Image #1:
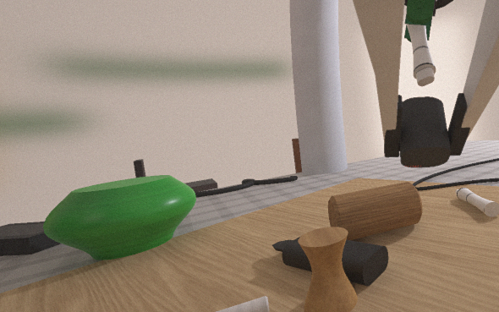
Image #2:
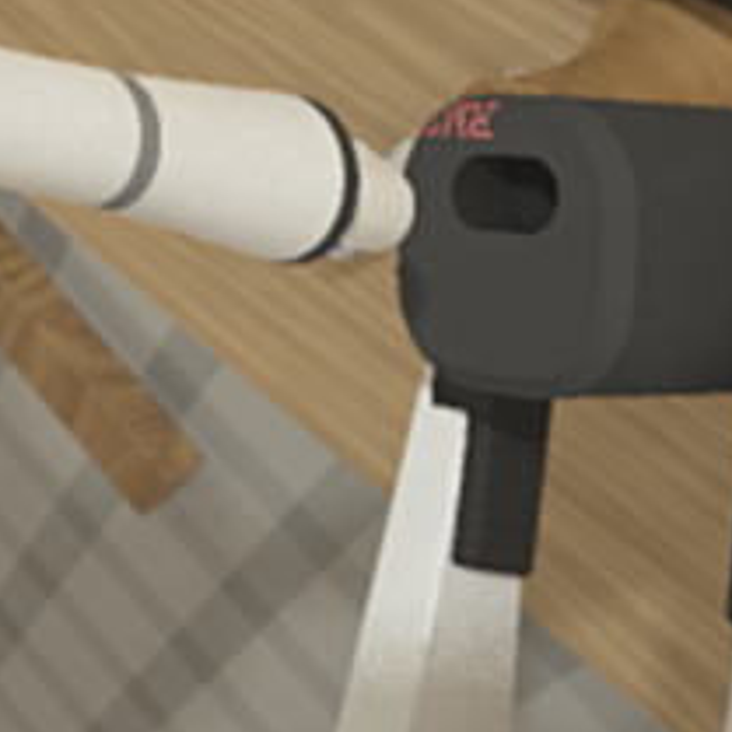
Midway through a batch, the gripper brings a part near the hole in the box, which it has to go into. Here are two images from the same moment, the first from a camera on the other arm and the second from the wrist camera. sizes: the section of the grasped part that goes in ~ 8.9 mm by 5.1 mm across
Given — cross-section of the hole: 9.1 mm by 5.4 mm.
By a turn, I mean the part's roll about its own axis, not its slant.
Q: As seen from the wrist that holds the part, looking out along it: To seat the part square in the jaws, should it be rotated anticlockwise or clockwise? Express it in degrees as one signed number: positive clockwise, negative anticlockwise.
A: -29
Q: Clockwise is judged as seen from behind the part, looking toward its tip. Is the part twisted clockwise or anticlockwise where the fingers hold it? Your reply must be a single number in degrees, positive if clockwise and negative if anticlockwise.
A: 29
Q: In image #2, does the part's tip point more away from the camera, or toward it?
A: Away
